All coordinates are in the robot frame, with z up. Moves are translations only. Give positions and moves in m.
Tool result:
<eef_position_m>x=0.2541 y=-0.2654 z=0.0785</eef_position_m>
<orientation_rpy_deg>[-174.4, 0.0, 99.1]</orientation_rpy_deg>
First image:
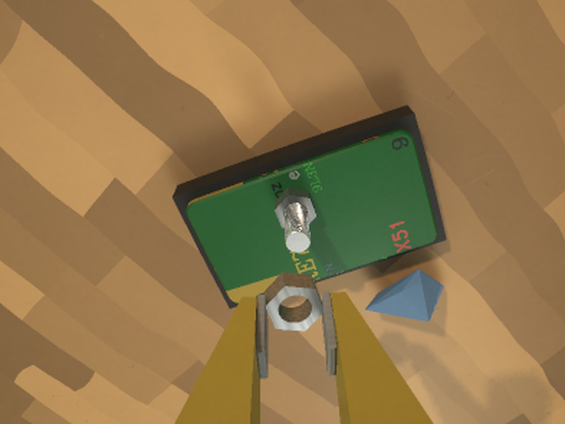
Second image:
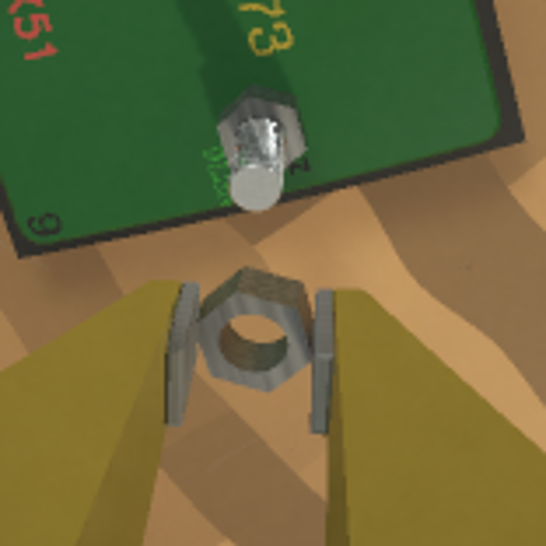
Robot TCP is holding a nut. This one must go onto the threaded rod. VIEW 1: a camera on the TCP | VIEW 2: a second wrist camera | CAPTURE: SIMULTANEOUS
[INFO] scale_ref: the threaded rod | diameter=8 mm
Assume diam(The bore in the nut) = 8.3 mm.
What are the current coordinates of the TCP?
x=0.2541 y=-0.2654 z=0.0785
